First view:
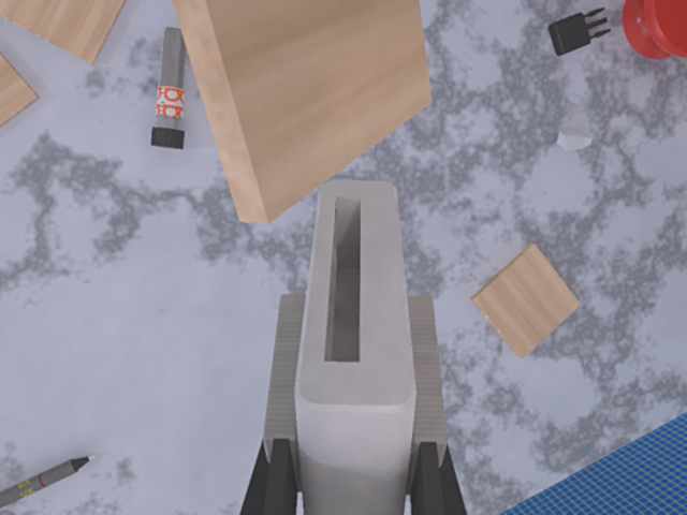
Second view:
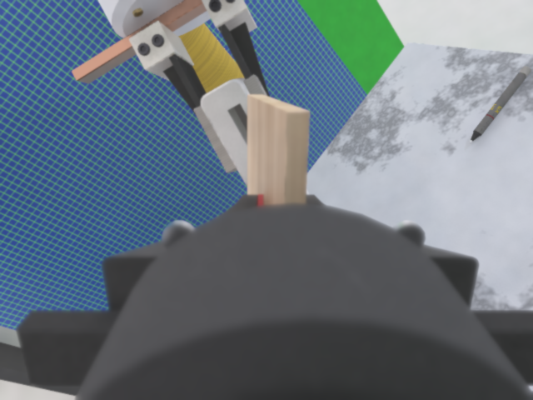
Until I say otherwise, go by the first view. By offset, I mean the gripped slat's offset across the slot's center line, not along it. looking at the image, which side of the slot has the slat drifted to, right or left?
right
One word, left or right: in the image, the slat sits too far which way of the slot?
right
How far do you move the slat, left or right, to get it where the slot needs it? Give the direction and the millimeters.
1 mm left
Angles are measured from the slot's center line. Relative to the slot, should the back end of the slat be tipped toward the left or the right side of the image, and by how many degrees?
Toward the right side, 11 degrees
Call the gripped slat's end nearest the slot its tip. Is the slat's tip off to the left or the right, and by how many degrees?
The right, 11°
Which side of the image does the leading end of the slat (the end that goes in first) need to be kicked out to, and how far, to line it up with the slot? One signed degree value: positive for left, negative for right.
11°
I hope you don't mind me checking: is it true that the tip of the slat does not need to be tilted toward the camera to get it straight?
Yes
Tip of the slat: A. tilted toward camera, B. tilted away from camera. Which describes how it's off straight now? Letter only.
A
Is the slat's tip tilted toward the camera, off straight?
Yes.
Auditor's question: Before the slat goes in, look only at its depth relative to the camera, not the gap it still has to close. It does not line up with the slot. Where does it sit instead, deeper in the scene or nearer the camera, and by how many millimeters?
Nearer the camera, 5 mm
